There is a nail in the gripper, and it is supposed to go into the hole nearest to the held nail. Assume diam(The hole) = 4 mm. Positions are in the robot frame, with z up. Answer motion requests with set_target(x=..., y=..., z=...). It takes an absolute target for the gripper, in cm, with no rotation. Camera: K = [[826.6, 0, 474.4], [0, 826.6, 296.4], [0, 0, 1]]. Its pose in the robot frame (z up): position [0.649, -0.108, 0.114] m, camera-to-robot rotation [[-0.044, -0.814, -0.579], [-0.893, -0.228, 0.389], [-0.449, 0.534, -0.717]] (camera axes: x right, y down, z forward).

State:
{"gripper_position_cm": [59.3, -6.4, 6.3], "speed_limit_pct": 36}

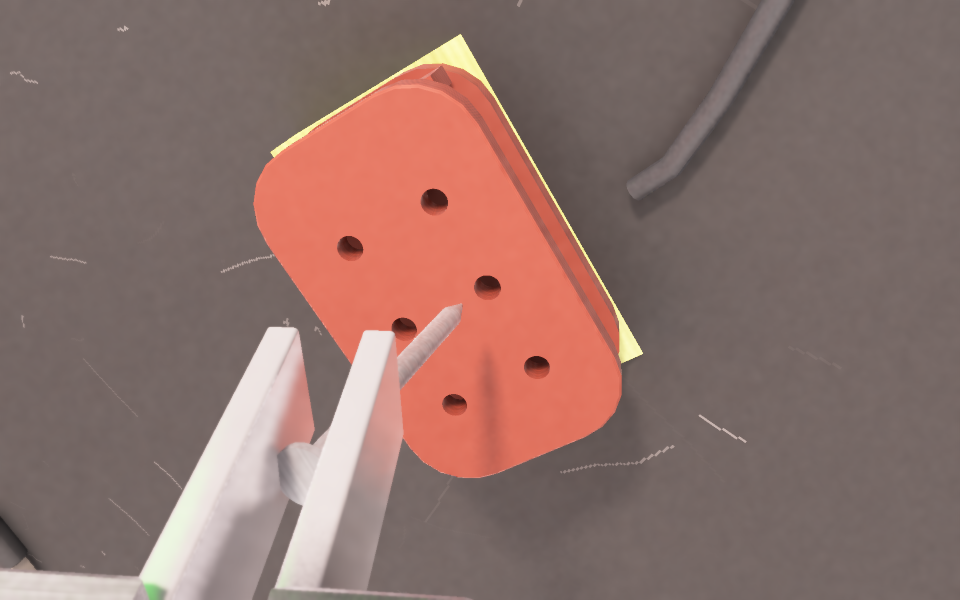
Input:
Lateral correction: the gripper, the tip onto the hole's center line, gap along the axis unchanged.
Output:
set_target(x=59.2, y=-6.6, z=6.2)
